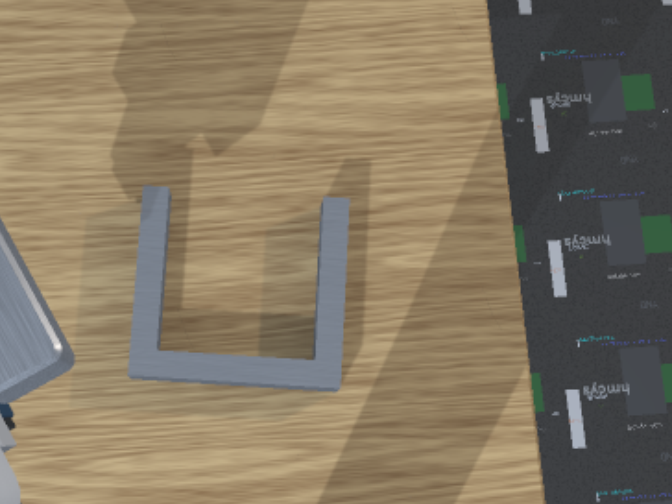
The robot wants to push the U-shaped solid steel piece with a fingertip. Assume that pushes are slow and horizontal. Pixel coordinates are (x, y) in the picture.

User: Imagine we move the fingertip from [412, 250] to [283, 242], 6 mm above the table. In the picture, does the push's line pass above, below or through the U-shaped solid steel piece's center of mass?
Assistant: Above it

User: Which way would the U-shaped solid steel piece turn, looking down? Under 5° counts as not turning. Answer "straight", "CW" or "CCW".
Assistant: CCW
